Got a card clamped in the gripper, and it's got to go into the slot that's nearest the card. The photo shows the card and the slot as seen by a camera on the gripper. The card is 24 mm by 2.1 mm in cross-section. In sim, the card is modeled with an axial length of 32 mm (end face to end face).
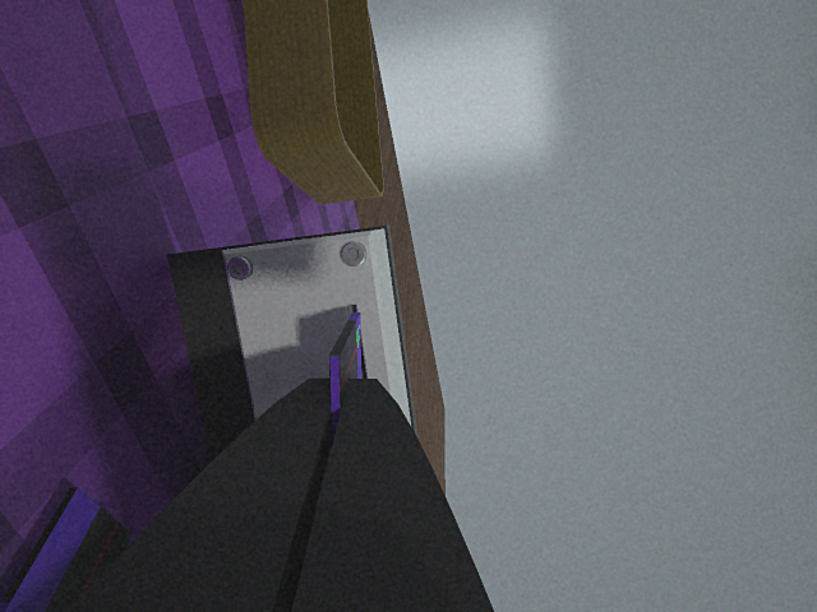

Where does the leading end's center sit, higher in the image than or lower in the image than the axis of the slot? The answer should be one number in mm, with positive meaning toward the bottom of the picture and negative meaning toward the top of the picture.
-0.4
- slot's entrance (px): [357, 347]
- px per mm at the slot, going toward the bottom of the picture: 3.4
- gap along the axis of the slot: 10.0 mm

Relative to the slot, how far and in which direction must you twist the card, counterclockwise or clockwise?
Twist it 8° counterclockwise.

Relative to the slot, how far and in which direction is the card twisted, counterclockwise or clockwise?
It's twisted 8° clockwise.
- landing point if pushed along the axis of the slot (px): [365, 346]

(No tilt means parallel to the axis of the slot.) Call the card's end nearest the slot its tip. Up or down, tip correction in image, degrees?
Down 4°
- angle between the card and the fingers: 9 degrees
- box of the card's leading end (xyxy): [352, 312, 361, 398]
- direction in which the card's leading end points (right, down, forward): [0.03, -0.25, 0.97]
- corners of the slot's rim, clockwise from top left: [346, 305], [355, 304], [367, 387], [359, 388]
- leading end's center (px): [357, 356]

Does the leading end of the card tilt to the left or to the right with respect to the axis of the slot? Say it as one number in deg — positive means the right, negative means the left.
-5

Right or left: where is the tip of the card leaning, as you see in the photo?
left
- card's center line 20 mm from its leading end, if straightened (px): [336, 382]
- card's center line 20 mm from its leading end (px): [345, 387]
